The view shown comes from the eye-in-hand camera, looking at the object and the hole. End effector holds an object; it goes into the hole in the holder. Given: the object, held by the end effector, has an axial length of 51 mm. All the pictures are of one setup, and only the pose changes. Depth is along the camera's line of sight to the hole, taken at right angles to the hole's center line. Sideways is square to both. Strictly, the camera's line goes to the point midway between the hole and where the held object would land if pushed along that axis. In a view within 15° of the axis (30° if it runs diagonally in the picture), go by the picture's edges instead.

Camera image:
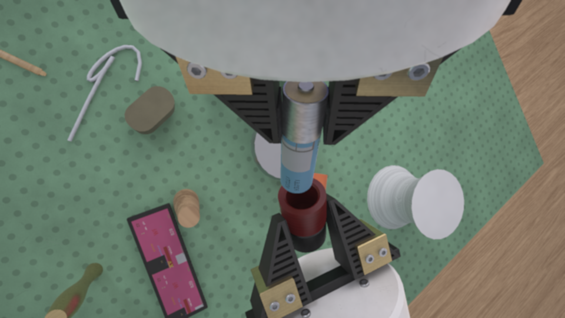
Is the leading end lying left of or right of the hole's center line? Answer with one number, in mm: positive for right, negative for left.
-1.7

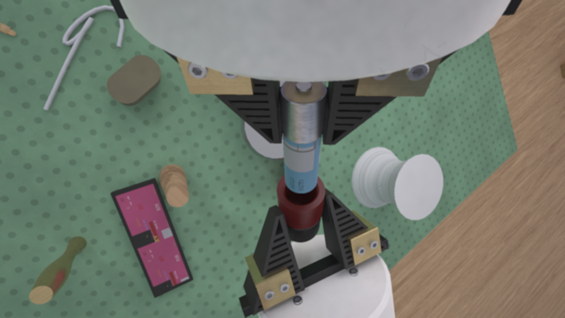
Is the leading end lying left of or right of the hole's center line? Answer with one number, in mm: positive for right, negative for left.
0.0

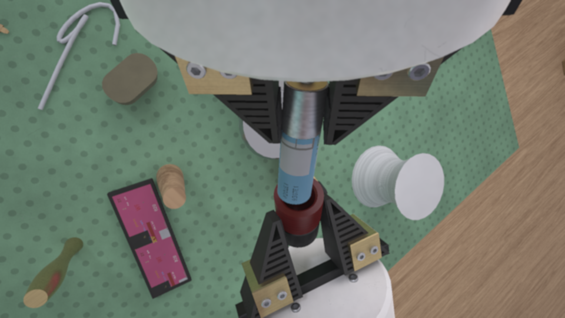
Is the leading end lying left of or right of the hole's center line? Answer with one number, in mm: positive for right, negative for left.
-2.0

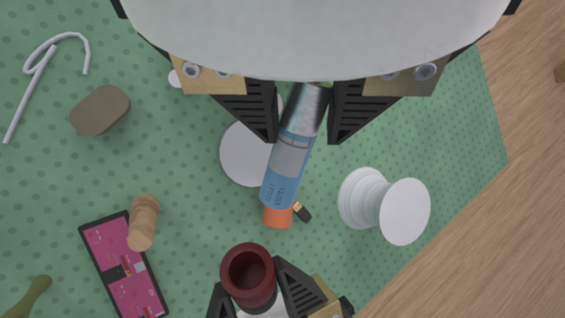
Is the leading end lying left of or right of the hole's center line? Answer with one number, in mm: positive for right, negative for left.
18.1

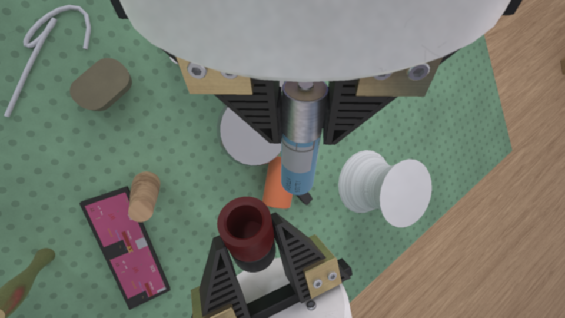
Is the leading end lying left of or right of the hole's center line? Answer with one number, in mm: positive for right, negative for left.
24.9

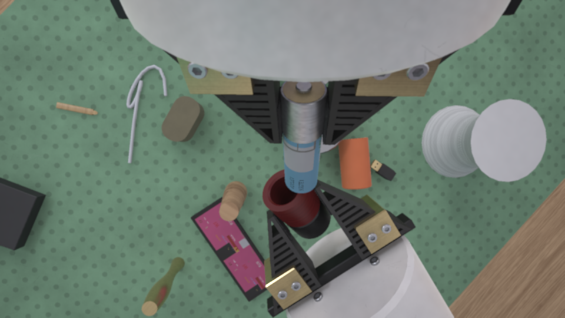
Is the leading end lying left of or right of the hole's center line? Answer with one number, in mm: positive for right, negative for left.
9.0

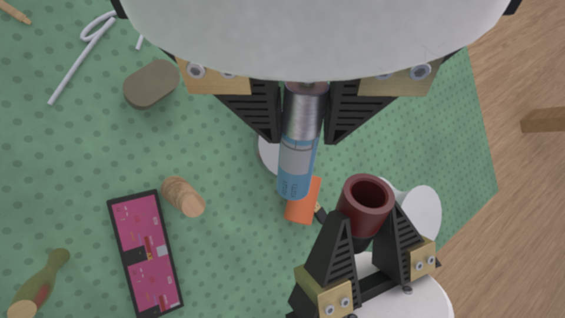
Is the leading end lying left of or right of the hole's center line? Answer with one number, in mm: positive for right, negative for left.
-31.8
